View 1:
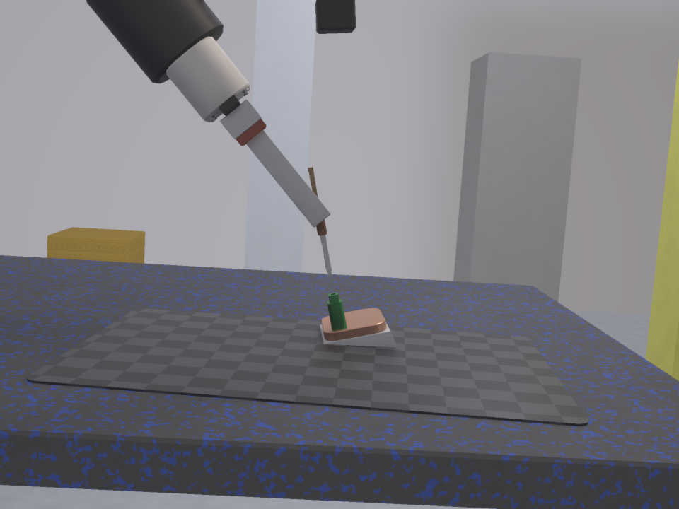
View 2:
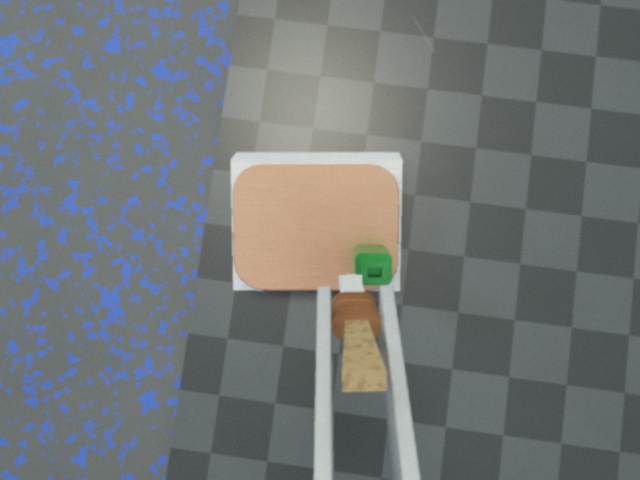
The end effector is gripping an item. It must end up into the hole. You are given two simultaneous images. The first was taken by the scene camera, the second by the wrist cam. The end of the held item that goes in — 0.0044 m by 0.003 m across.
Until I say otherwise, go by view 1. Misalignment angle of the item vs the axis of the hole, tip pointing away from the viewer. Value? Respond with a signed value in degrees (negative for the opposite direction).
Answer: 0.1
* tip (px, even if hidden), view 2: [350, 278]
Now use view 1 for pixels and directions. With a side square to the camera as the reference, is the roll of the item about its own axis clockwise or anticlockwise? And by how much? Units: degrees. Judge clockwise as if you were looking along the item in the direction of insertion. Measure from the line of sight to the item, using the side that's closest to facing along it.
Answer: Hard to tell from this view: somewhere between 39.0 degrees clockwise and 40.0 degrees anticlockwise. A closer look or another angle would help.
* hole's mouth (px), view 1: [333, 294]
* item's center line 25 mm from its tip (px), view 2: [352, 297]
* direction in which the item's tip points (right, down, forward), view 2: [0.02, -0.14, 0.99]
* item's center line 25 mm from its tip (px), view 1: [324, 244]
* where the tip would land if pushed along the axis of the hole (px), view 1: [332, 292]
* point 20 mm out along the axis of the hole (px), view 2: [379, 285]
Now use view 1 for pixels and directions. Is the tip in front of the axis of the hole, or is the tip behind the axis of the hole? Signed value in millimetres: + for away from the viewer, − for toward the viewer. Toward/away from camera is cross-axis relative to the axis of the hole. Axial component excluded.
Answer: 8.5
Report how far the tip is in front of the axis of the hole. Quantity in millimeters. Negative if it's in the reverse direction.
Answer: -8.5
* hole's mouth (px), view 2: [374, 272]
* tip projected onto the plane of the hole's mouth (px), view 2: [349, 271]
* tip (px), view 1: [330, 277]
